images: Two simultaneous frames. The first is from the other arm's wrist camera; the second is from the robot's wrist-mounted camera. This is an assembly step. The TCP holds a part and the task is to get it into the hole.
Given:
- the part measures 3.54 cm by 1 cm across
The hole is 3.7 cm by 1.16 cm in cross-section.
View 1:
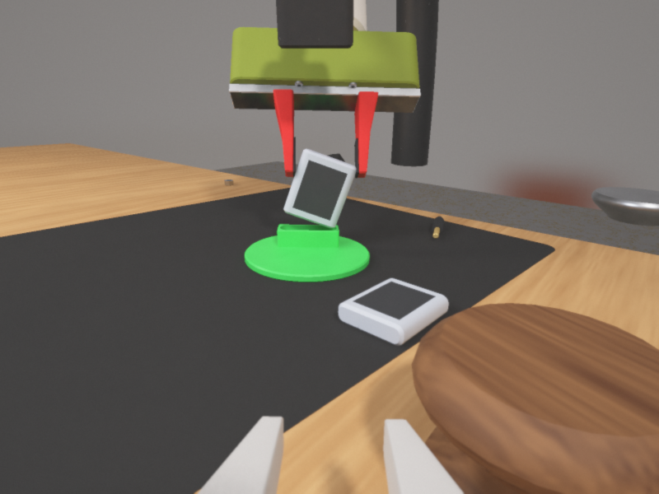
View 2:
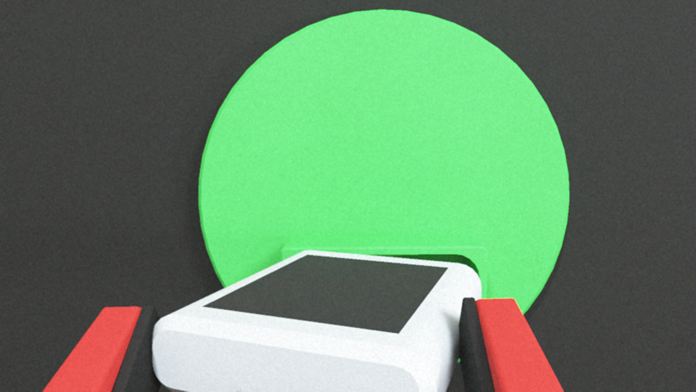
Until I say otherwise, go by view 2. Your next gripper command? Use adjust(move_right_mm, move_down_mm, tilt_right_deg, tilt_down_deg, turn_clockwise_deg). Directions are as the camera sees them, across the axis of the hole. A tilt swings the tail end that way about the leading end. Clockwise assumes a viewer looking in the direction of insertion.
adjust(0.4, 2.2, 19, 0, -1)
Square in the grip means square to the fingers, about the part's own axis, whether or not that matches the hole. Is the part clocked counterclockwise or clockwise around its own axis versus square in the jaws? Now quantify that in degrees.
clockwise, 2°
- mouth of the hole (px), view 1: (308, 227)
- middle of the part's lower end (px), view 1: (309, 219)
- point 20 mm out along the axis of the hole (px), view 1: (308, 198)
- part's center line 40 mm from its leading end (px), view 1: (329, 160)
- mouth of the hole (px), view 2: (383, 283)
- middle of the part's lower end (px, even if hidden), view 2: (382, 281)
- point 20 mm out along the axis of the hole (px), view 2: (388, 318)
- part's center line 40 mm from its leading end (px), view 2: (281, 370)
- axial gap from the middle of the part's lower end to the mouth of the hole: 6.4 mm
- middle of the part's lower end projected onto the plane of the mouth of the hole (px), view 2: (381, 272)
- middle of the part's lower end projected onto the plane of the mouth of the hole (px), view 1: (308, 228)
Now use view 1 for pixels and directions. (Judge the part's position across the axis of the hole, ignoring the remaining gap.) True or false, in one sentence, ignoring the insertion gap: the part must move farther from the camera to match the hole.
True, it must move farther from the camera.
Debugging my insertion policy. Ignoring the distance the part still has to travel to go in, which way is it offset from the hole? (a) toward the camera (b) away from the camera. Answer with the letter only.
a
